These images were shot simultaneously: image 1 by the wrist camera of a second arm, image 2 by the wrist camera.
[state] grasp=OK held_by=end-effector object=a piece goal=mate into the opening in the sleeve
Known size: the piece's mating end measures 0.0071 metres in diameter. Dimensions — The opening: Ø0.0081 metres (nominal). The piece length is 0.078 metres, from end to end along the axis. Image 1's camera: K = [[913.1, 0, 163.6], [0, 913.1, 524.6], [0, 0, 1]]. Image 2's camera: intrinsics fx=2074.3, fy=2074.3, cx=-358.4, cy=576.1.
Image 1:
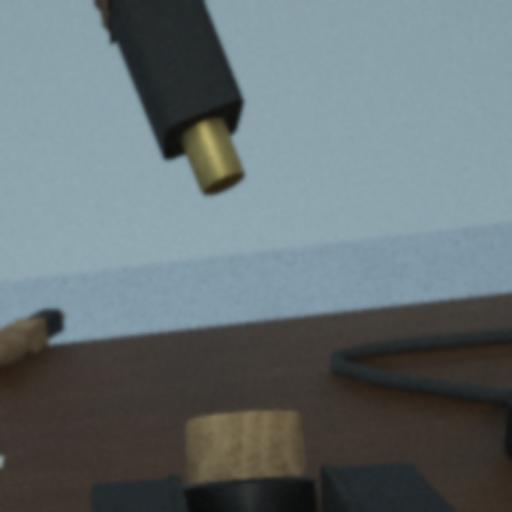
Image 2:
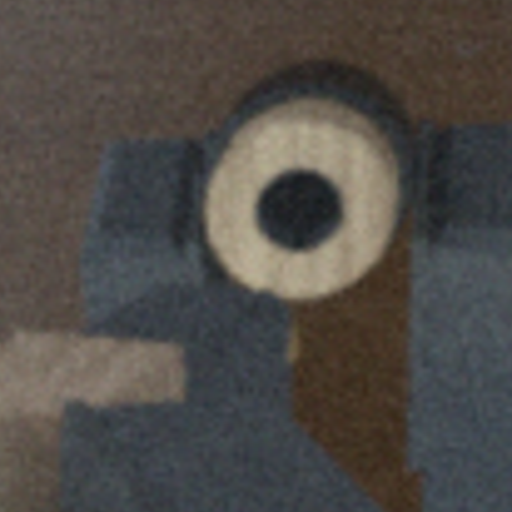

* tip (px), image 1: (223, 184)
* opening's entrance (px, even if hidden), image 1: (242, 418)
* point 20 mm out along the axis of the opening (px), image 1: (234, 286)
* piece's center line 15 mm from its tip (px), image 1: (186, 90)
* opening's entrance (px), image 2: (299, 210)
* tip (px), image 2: (259, 334)
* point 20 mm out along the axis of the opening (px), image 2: (283, 265)
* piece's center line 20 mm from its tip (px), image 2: (155, 406)
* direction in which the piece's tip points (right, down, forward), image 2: [0.62, -0.36, 0.70]
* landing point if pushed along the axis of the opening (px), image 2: (290, 230)
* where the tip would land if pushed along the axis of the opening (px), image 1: (239, 416)
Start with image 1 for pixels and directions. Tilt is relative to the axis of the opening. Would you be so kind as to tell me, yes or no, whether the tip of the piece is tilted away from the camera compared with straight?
Yes
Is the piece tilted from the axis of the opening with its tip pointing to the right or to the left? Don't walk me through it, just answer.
right
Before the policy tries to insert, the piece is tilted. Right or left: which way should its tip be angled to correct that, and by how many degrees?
Left, 18 degrees
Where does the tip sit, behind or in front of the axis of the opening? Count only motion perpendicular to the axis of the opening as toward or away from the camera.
in front
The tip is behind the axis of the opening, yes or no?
no
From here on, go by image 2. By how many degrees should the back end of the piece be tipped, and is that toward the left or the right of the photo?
18°, toward the right.
